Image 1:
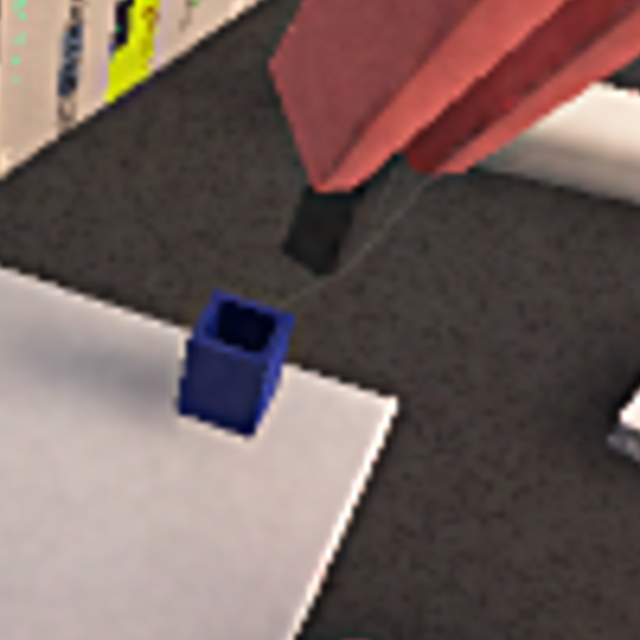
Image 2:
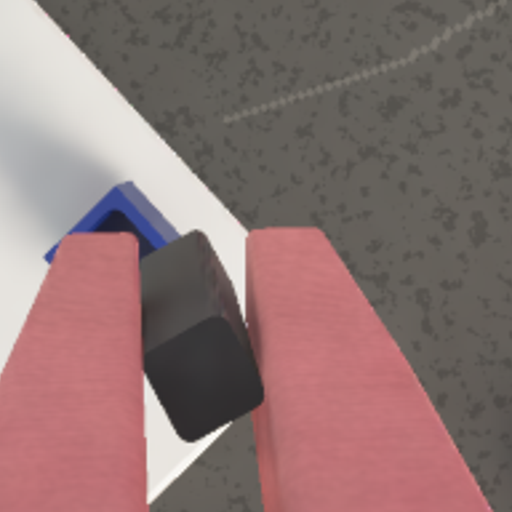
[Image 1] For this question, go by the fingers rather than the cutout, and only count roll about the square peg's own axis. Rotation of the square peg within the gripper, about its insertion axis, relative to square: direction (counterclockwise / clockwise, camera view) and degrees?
counterclockwise, 27.1°
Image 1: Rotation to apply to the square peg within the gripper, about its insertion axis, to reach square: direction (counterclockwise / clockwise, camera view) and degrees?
clockwise, 27.1°
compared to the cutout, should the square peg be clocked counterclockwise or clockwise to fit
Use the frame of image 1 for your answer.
counterclockwise
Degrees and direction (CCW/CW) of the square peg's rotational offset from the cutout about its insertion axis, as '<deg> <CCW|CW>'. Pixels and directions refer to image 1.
15.0 CW
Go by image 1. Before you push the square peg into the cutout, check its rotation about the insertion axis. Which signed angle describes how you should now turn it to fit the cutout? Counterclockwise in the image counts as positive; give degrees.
+15.0°
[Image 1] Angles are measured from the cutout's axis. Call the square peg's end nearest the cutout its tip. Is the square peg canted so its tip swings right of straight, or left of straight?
Left
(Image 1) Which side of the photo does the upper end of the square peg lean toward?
The right.
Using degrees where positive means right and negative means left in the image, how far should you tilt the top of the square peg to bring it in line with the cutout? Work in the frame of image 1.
-9.0°
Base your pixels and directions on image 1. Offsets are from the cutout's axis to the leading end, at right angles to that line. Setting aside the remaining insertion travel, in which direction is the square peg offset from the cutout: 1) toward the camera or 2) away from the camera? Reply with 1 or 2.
2
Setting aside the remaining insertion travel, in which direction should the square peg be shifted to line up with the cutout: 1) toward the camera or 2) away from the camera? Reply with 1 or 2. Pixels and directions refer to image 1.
1
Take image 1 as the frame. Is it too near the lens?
No
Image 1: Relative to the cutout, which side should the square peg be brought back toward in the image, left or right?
Left
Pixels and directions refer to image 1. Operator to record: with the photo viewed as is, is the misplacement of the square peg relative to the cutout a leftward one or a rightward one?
Rightward
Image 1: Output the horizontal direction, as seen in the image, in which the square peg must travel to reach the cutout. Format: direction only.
left
